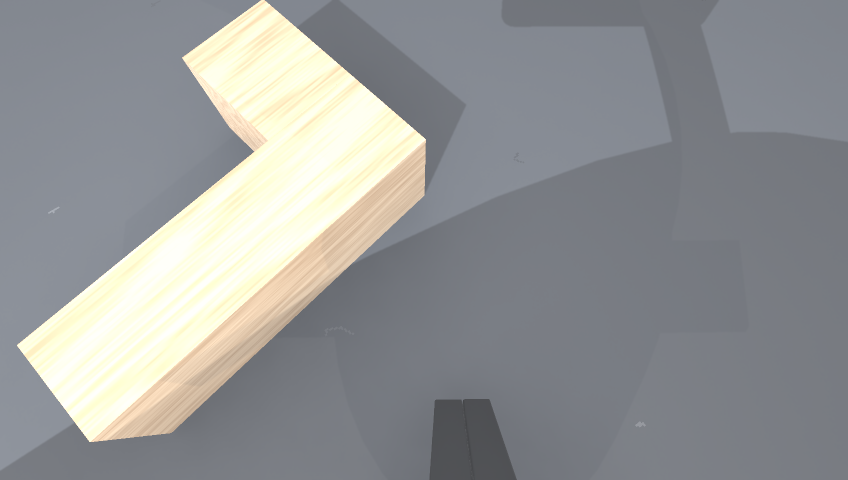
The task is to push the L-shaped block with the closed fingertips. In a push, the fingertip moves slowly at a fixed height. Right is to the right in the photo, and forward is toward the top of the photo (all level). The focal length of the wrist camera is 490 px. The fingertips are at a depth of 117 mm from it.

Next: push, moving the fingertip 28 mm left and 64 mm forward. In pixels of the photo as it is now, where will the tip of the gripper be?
[355, 176]

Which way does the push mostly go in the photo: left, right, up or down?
up

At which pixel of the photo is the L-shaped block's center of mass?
[266, 212]

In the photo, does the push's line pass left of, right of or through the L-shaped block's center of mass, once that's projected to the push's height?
Right of it

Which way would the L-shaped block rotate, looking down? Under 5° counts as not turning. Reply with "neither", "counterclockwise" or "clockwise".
counterclockwise
